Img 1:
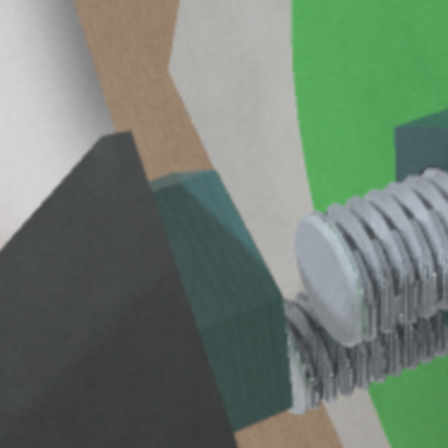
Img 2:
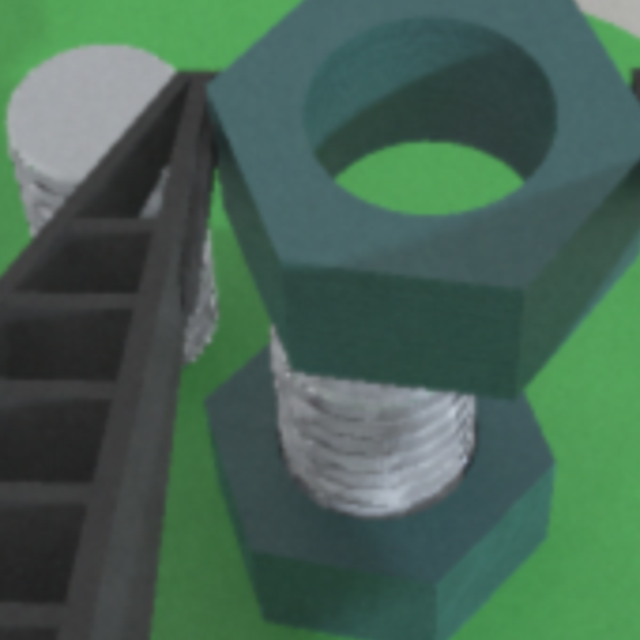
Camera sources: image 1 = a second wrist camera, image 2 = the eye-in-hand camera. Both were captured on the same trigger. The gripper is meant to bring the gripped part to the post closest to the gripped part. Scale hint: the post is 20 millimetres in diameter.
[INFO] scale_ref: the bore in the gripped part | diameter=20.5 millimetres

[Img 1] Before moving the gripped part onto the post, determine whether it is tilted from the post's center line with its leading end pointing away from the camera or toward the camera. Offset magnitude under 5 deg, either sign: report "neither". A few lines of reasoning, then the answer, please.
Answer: If it were straight, the gripped part would be seen about 75° from end-on
It's seen about 73° from end-on
Its back end leans 75 - 73 = 2° toward the camera, so its leading end points away from the camera
Final answer: neither
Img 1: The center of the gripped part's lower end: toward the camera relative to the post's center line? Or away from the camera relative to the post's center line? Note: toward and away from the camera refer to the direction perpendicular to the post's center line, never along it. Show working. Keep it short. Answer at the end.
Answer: Img 1: leading end at (232, 285), post at (324, 283)
Img 2: leading end at (429, 233), post at (373, 316)
Let g be the gap along the axis, d the offset away from img 1's camera, and s the offset downward in img 1
s ≈ -4.1 mm
In img 1 it looks 11.4 mm out along the axis: 0.94 g + 0.33 d = 11.4
In img 2 it looks 5.1 mm across the axis (right is positive): -0.51 d - 0.86 s = 5.1
Solving: g = 13.2 mm, d = -3.1 mm
Final answer: Toward
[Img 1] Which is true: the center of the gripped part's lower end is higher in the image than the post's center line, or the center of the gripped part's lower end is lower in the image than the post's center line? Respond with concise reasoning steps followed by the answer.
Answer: Leading end at (232, 285), post at (324, 283)
Gap along the axis ≈ 13.2 mm
Pushed straight on, it lands at (320, 252)
Its miss has a component of 30.1 px up in the image
Scale that way ≈ 7.31 px/mm
Offset = 30.1 / 7.31 = 4.1 mm
Final answer: Higher
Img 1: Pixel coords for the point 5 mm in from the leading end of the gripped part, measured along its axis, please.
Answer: (198, 298)
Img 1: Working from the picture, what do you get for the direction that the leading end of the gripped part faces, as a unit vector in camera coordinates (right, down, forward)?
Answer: [0.91, -0.33, 0.27]
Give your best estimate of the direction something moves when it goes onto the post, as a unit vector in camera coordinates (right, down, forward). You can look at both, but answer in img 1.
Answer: [0.92, -0.31, 0.24]
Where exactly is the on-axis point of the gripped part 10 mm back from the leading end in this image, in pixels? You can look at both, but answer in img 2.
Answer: (430, 164)
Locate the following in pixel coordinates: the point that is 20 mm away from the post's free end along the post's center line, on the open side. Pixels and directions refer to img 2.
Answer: (370, 182)
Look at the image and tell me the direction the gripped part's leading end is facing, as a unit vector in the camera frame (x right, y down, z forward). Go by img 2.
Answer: [-0.02, 0.70, 0.71]
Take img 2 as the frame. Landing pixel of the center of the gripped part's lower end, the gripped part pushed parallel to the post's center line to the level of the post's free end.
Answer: (428, 319)
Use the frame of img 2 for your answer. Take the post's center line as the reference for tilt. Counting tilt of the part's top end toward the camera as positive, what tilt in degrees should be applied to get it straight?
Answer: -2°
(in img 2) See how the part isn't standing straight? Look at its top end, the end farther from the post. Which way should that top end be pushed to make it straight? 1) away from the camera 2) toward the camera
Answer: 1
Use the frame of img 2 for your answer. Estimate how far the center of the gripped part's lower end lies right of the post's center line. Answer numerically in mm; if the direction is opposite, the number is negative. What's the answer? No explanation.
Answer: 5.1
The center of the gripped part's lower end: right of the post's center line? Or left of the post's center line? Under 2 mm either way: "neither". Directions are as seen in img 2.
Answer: Right
